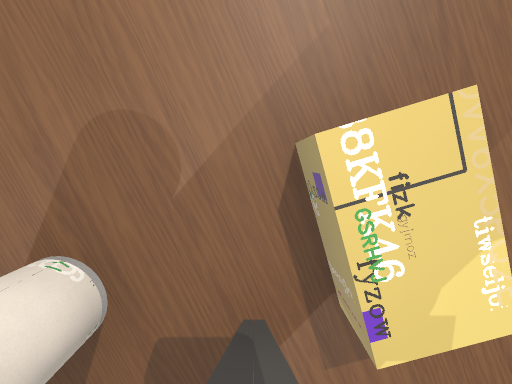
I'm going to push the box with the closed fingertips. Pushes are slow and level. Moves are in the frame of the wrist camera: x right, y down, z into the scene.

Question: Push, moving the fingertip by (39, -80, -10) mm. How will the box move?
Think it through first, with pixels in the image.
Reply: The push goes from (254, 324) to (327, 182).
In the image, it goes mostly up.
The center of mass is at (391, 223). Projected to the push's height, it's at (373, 215).
The push's line passes left of the center of mass.
Pushing up, left of the center of mass, turns it clockwise.
Answer: It slides, and turns clockwise by about 25° (seen from above).
